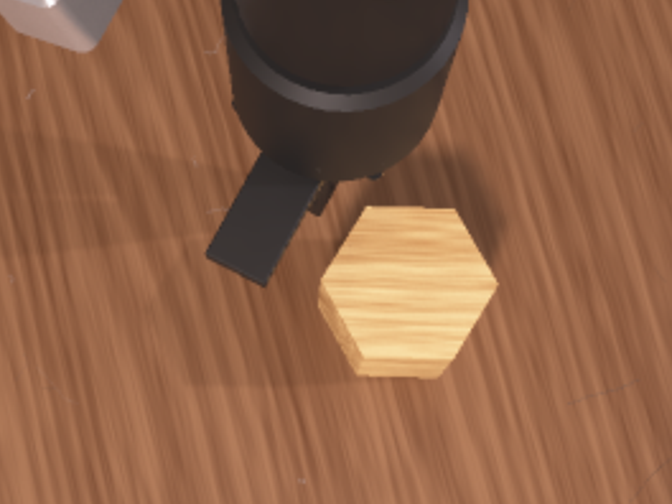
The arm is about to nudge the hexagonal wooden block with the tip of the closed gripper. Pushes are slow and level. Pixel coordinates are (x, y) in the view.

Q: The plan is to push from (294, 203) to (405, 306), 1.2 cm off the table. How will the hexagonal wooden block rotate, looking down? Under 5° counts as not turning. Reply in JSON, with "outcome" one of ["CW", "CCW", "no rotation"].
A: {"outcome": "no rotation"}
